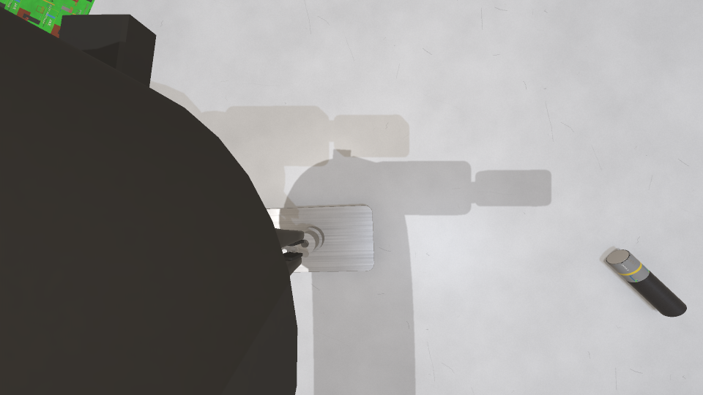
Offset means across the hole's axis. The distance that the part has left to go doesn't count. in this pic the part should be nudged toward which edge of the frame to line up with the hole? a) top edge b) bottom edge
a

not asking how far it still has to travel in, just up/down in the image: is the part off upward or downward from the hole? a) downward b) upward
a

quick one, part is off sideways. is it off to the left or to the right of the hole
to the right

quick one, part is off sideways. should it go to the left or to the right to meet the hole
to the left

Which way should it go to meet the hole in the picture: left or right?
Left

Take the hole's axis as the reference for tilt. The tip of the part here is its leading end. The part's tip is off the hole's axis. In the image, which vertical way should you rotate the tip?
Up

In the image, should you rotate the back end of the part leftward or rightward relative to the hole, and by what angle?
Rightward, 1.5°

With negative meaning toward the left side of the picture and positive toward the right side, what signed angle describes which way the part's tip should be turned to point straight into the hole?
-1.5°
